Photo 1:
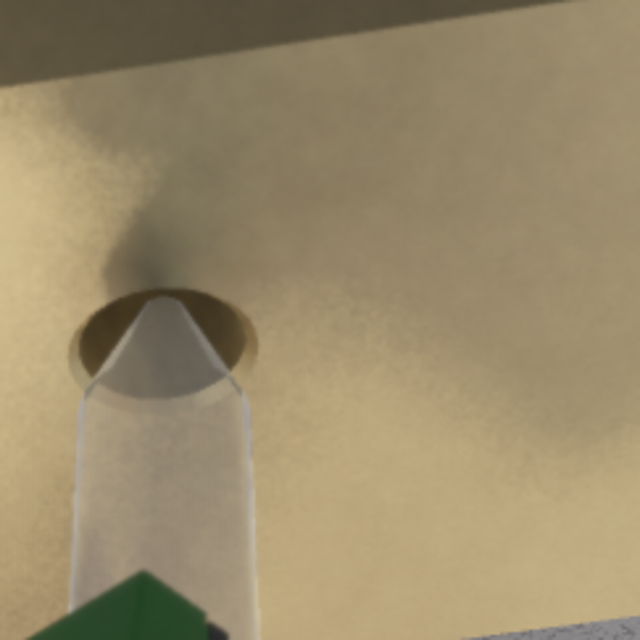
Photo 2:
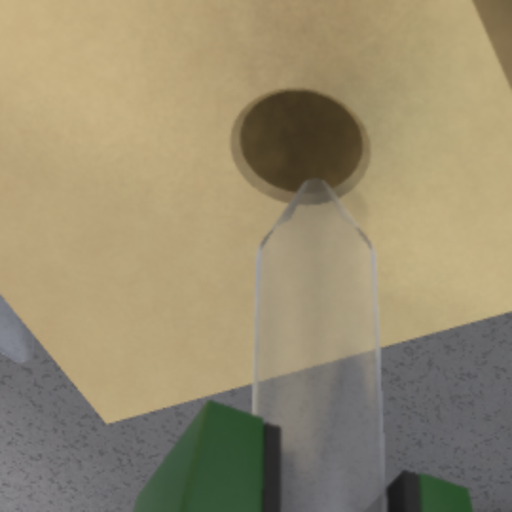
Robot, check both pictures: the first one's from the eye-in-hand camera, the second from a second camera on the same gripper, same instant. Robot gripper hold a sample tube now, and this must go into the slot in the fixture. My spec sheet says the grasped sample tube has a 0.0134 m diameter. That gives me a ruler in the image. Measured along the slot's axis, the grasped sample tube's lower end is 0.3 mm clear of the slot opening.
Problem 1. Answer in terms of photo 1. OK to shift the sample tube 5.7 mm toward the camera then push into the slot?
Not yet. That move goes the wrong way. Swing the sample tube's rear end 4° right and 5° away from the camera, pivoting on its tip. Move the sample tube 5.7 mm away from the camera. Then slide it straight in.
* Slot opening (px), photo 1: [163, 353]
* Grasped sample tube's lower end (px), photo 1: [164, 311]
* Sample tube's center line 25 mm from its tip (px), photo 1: [163, 544]
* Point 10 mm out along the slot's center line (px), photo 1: [173, 446]
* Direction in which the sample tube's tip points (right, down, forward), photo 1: [0.03, -0.63, 0.78]
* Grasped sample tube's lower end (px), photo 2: [315, 189]
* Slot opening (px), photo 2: [300, 148]
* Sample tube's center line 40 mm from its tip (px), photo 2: [317, 453]
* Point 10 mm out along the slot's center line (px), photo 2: [290, 203]
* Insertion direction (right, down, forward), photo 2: [0.11, -0.76, 0.65]
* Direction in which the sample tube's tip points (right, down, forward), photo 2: [0.00, -0.79, 0.61]
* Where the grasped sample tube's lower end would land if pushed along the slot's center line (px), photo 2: [315, 187]
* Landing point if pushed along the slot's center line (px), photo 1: [163, 308]
